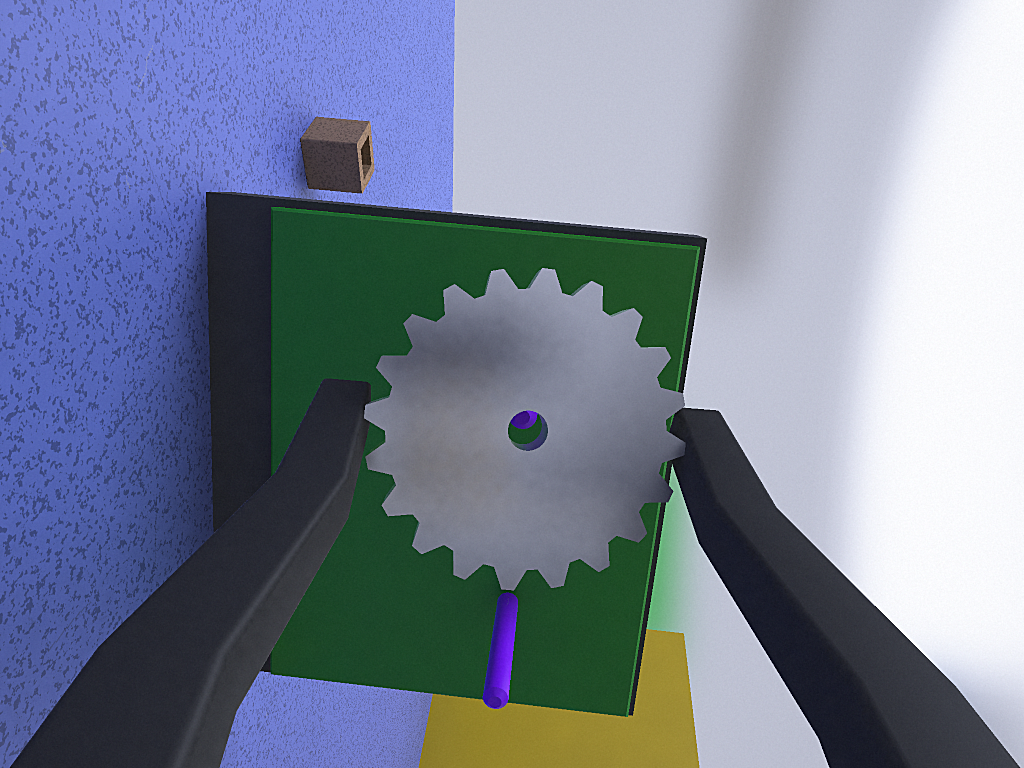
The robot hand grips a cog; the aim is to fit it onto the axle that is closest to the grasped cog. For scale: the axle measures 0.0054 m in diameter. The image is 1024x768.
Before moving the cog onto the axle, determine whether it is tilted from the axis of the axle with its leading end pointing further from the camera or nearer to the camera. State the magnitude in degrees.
further, 13°
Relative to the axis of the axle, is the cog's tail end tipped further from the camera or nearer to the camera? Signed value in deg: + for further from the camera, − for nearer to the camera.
-13
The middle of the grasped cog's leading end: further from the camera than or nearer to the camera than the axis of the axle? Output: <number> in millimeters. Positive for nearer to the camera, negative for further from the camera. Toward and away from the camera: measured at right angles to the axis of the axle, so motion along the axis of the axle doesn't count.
1.1
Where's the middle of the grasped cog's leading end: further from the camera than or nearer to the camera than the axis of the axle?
nearer
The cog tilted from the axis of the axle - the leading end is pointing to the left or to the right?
left
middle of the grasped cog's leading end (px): (523, 425)
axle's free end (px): (522, 417)
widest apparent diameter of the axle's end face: 15 px
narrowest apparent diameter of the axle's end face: 14 px
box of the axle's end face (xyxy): [514, 410, 529, 424]
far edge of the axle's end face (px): (521, 424)
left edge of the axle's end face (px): (514, 416)
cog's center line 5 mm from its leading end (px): (526, 428)
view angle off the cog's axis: 8°
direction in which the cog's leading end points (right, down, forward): [-0.08, -0.05, 1.00]
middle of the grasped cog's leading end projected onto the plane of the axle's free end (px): (525, 412)
